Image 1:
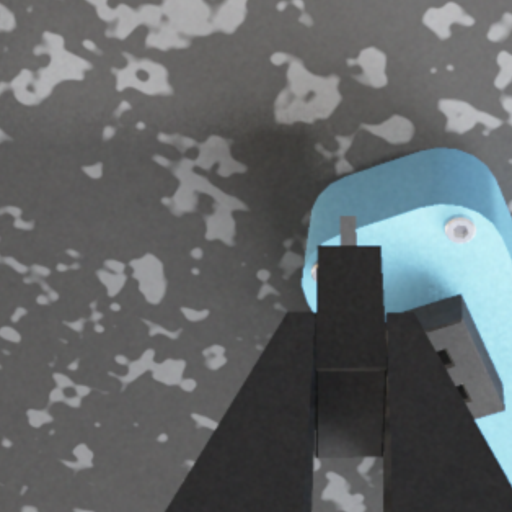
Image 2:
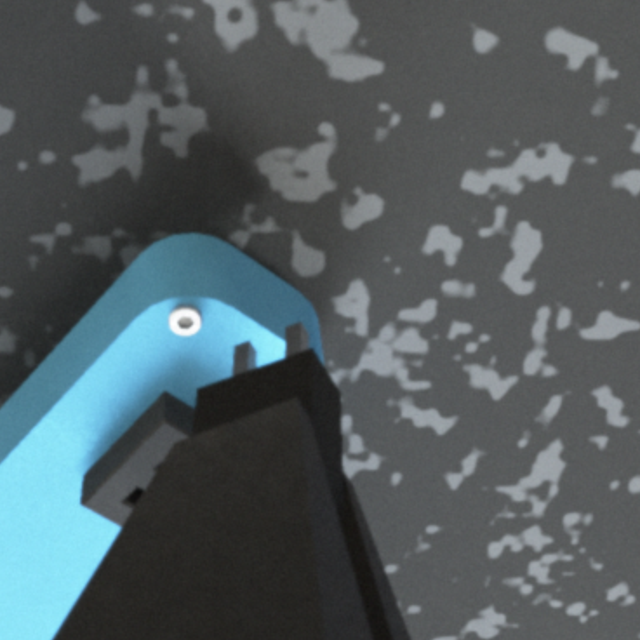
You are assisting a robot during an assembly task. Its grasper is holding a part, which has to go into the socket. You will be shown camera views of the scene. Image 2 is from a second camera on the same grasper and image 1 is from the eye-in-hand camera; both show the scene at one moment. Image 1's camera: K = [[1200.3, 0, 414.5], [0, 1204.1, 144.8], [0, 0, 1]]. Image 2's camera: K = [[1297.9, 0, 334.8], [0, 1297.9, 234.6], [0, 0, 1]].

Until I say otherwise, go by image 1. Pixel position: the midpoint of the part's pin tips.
x=347, y=242
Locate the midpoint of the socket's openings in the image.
x=447, y=378
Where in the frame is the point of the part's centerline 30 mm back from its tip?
x=350, y=392
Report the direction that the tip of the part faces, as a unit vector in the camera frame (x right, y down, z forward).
[-0.06, -0.59, 0.81]
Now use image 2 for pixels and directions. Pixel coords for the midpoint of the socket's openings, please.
x=155, y=483
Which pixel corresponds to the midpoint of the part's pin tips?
x=271, y=339
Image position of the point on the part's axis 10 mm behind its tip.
x=269, y=388
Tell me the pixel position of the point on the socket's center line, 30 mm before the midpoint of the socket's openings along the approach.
x=149, y=637
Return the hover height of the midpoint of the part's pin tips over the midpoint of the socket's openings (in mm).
2.1 mm
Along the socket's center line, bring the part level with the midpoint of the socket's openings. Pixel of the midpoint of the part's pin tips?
x=270, y=330
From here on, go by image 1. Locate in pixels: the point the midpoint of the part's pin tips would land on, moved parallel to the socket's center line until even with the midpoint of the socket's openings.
x=348, y=234
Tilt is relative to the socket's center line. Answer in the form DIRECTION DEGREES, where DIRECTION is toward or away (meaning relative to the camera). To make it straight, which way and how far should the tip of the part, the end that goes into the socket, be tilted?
away 7
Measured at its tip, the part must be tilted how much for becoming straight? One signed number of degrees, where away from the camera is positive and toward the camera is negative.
+7°
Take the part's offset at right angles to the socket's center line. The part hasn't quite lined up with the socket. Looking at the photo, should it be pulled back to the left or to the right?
It should be pulled back to the right.
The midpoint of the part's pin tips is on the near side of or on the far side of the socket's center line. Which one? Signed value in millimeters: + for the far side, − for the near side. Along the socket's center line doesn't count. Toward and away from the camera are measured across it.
-27.9
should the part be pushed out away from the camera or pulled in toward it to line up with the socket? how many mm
pushed out away from the camera, 27.9 mm
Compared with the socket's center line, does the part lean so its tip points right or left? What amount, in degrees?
Left, 3°
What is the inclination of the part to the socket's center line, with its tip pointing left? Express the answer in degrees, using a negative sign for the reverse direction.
3
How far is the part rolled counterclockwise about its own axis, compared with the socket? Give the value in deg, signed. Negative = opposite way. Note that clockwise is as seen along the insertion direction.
-24
